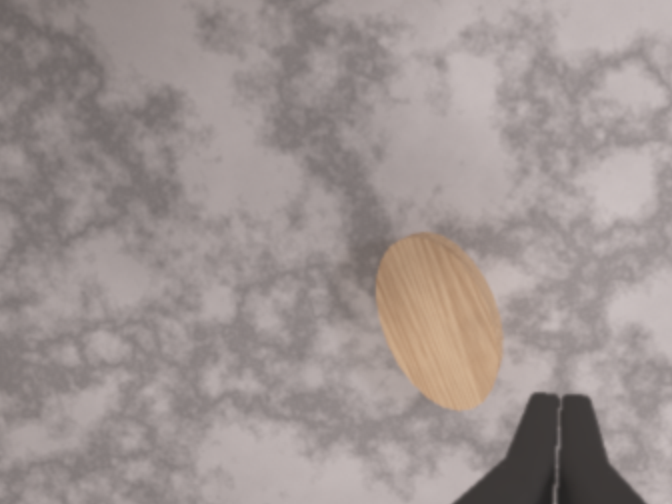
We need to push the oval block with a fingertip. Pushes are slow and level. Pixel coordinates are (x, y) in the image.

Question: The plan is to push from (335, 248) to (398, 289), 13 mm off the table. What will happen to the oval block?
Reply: It slides along with almost no turn.

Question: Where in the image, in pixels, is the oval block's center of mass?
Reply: (442, 319)
